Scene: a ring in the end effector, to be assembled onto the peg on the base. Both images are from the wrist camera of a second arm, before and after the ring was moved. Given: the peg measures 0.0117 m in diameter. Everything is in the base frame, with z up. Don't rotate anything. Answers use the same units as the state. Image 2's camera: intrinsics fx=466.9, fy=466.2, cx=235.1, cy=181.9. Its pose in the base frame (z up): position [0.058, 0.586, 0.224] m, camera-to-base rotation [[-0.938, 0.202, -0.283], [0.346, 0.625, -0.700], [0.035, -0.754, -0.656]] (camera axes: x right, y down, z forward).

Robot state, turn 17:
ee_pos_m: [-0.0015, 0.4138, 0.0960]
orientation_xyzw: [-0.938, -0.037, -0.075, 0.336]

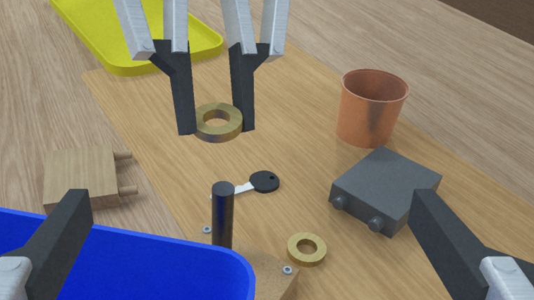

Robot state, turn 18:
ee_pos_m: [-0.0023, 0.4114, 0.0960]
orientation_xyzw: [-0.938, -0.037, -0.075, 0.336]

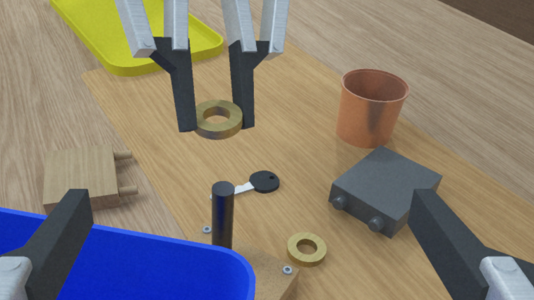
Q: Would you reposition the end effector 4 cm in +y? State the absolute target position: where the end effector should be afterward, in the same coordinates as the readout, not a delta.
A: [-0.0023, 0.4514, 0.0960]
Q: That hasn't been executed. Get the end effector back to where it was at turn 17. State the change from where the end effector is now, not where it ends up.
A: [0.0008, 0.0024, 0.0000]
